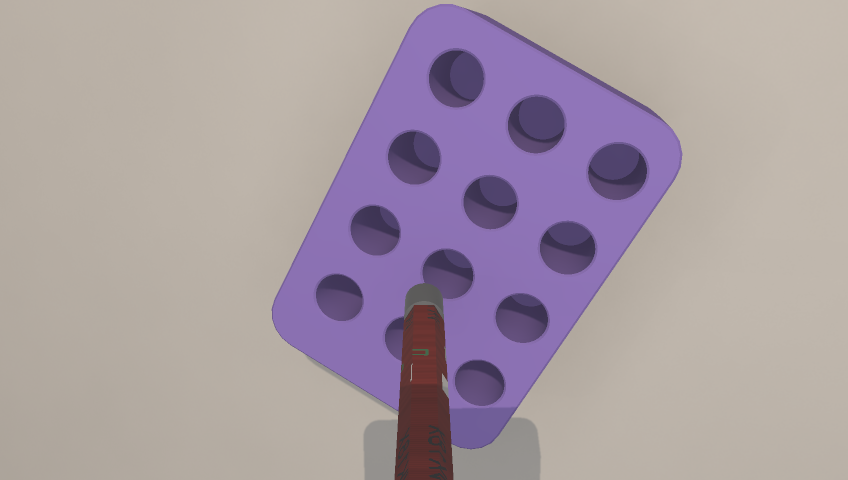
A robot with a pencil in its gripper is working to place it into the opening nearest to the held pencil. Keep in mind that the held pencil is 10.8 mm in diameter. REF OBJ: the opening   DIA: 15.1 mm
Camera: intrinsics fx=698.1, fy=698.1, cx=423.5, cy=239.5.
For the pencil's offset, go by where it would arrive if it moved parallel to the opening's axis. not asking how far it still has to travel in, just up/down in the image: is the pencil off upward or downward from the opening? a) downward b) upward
a

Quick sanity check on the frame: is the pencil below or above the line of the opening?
Below

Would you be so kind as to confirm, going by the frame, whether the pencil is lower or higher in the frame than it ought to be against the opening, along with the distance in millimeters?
Lower, 5.4 mm

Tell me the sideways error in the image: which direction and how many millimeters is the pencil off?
Left, 5.4 mm

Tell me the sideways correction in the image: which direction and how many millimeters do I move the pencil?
Right, 5.4 mm

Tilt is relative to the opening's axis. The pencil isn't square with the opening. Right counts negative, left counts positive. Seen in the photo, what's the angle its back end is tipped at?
-13°

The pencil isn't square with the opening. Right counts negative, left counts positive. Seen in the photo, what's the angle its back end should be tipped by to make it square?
13°

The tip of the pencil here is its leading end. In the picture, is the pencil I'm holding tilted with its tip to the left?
Yes

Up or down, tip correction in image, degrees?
Down 5°

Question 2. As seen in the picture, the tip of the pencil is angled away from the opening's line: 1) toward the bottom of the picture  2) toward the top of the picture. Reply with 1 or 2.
2
